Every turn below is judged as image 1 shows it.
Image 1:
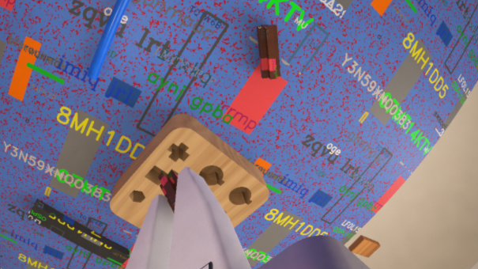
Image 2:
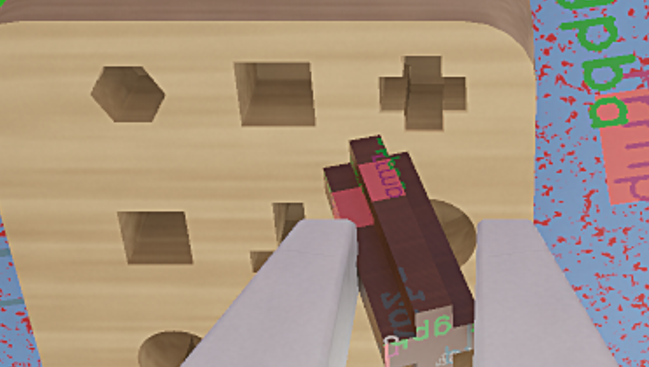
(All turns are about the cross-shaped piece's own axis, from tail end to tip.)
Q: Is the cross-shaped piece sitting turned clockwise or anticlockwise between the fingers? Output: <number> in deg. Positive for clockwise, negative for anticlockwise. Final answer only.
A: 1
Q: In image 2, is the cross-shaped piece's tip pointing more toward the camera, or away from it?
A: away
